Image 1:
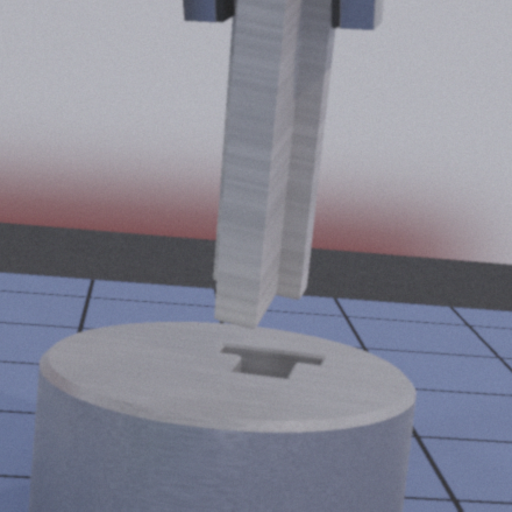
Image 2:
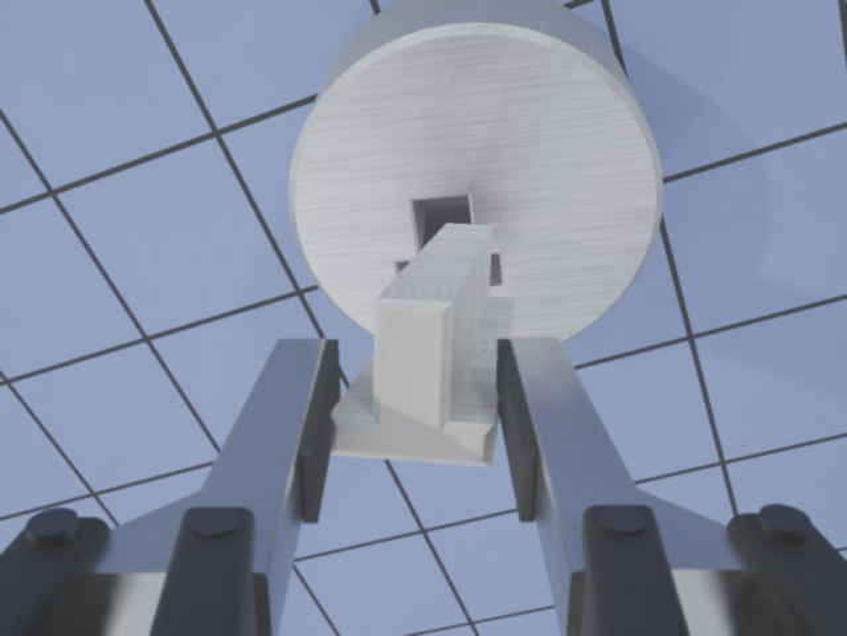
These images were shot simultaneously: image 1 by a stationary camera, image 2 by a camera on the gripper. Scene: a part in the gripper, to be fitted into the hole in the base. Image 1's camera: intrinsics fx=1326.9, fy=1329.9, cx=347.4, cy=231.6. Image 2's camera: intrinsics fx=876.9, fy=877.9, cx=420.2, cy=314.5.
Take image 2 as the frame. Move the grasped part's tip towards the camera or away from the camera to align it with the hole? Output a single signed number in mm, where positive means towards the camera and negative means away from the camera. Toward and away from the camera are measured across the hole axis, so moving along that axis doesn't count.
-1.1
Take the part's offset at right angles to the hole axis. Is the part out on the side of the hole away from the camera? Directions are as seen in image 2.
No
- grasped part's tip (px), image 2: x=468, y=272
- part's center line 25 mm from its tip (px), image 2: x=457, y=292
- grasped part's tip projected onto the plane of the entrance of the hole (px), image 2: x=468, y=243
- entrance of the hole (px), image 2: x=446, y=246
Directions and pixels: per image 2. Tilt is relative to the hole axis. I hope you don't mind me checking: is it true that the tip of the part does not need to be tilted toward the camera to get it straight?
No
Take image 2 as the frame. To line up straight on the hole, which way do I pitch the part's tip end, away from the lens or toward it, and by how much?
Toward the lens, 20.2°
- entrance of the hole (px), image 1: x=266, y=361
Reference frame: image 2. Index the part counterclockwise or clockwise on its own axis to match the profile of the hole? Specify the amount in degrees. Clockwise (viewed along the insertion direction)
6.9 degrees counterclockwise
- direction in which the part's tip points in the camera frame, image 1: [-0.11, 0.86, 0.49]
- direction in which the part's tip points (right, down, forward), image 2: [0.14, -0.22, 0.97]
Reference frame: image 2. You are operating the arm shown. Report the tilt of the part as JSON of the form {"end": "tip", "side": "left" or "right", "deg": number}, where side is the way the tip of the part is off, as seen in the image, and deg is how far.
{"end": "tip", "side": "right", "deg": 5.3}
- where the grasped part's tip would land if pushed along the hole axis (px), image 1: x=243, y=359
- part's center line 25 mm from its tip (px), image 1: x=257, y=214
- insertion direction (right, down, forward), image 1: [-0.11, 0.98, 0.15]
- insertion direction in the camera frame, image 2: [0.05, -0.54, 0.84]
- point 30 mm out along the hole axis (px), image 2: x=442, y=313
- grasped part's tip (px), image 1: x=249, y=303
